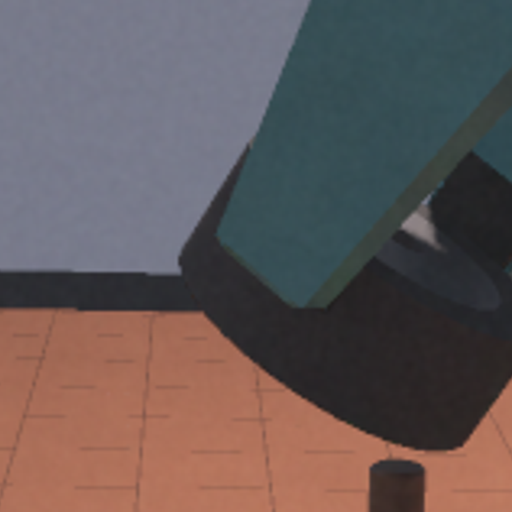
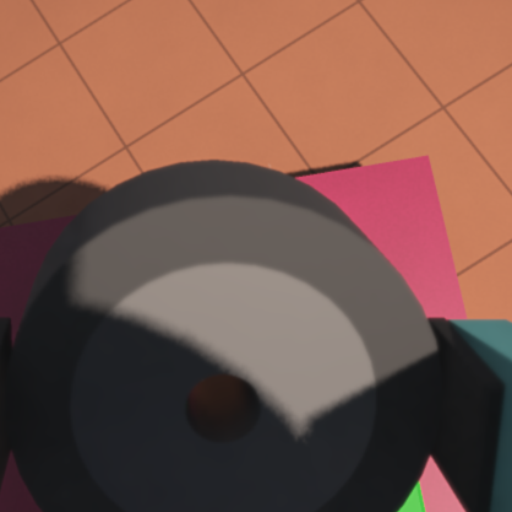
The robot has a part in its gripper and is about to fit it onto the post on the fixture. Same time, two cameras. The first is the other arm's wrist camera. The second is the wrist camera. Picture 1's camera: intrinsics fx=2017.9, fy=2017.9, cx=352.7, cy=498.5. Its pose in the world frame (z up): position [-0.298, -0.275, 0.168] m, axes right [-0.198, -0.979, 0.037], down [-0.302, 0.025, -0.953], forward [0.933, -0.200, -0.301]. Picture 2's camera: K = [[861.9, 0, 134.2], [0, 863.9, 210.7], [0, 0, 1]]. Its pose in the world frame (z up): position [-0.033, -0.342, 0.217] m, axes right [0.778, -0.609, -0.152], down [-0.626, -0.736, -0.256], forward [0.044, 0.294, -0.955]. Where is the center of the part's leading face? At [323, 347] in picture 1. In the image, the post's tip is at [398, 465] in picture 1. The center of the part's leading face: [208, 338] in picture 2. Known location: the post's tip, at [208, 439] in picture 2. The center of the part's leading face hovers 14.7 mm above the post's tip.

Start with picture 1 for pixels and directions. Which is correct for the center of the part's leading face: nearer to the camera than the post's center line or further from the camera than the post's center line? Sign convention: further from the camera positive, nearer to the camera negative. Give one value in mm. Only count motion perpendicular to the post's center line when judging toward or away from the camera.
6.7
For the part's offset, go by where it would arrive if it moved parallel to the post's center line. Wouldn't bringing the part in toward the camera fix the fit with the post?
Yes
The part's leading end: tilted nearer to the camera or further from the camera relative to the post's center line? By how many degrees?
further, 7°
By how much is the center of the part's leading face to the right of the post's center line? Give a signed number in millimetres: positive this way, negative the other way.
-10.9
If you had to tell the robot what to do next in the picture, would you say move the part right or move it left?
I'd say move it right.
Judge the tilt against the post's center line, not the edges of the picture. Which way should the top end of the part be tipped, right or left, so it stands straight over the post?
It should be tipped left.
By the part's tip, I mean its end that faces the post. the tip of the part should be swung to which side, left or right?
right
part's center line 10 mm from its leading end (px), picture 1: [362, 289]
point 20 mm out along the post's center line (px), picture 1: [404, 323]
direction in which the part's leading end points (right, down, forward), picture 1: [-0.54, 0.77, 0.35]
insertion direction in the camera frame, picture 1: [-0.04, 0.95, 0.30]
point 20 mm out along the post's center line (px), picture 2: [197, 439]
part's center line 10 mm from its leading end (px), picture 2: [215, 371]
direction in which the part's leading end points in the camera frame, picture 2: [0.00, -0.26, 0.97]
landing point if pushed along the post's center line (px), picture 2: [215, 349]
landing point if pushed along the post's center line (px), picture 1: [320, 449]
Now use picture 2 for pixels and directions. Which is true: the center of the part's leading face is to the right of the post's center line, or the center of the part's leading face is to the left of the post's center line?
right
